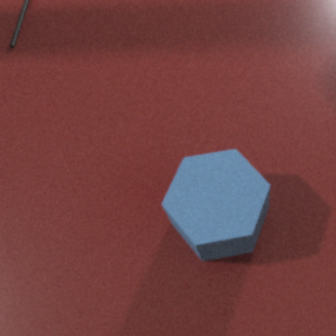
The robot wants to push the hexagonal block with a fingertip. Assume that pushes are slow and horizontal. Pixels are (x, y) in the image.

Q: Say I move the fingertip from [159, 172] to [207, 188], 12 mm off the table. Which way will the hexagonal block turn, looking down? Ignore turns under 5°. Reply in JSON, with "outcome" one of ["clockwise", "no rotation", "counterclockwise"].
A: {"outcome": "clockwise"}
